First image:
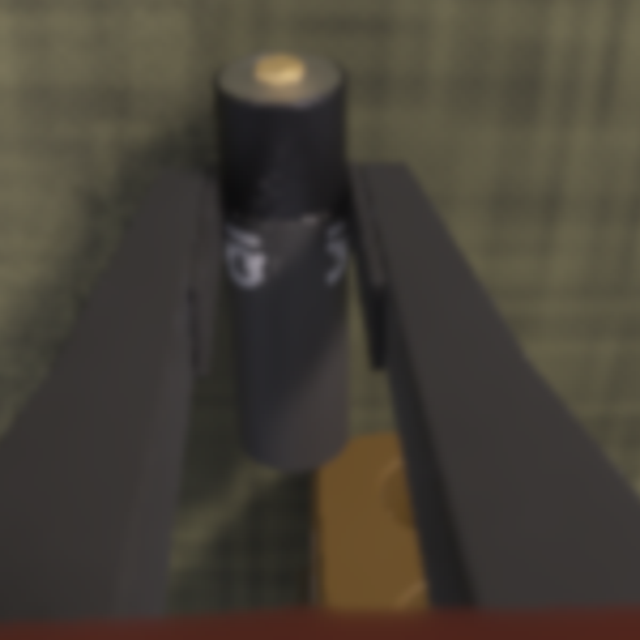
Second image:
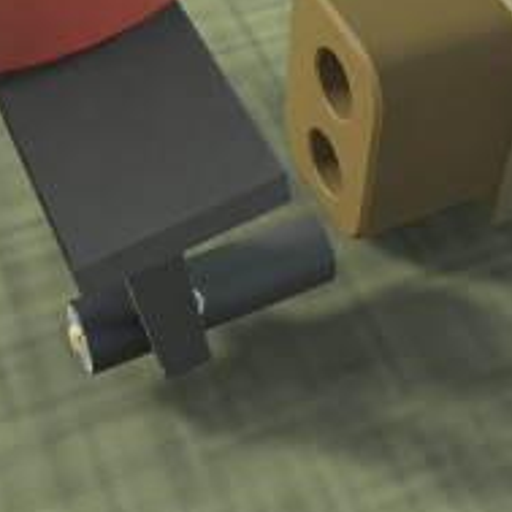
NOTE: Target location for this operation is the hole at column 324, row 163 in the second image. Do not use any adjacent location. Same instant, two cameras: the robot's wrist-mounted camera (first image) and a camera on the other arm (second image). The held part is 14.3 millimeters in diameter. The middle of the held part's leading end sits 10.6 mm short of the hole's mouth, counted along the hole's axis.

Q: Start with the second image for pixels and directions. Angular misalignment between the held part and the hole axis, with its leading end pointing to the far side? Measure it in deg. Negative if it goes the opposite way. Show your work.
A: If it were straight, the held part would be seen about 71° from end-on
It's seen about 71° from end-on
Its rear end leans 71 - 71 = 0°
=> 0
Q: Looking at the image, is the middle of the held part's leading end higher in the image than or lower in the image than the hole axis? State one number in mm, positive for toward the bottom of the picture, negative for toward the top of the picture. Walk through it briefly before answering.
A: Leading end at [320, 247], hole at [324, 163]
Gap along the axis ≈ 10.6 mm
Pushed straight in, it lands at [366, 230]
Its miss has a component of 76.8 px toward the bottom of the picture
Scale that way ≈ 4.88 px/mm
Offset = 76.8 / 4.88 = 15.7 mm
=> 15.7
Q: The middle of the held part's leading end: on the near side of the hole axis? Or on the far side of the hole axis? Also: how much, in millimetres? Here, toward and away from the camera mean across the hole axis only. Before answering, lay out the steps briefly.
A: The second image: leading end at [320, 247], hole at [324, 163]
The first image: leading end at [293, 435], hole at [435, 490]
Let g be the gap along the axis, d the offset away from the second image's camera, and s the offset downward in the second image
s ≈ 15.7 mm
In the second image it looks 6.1 mm out along the axis: 0.94 g + 0.35 d - 0.01 s = 6.1
In the first image it looks -18.6 mm across the axis (right is positive): 0.42 d - 0.91 s = -18.6
Solving: g = 10.5 mm, d = -10.3 mm
=> near side, 10.3 mm
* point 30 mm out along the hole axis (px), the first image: [449, 311]
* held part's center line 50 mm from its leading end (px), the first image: [279, 75]
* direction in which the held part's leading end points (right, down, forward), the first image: [0.02, 0.90, 0.44]
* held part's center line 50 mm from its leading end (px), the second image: [79, 338]
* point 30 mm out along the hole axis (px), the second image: [192, 208]
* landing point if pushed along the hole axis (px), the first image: [295, 493]
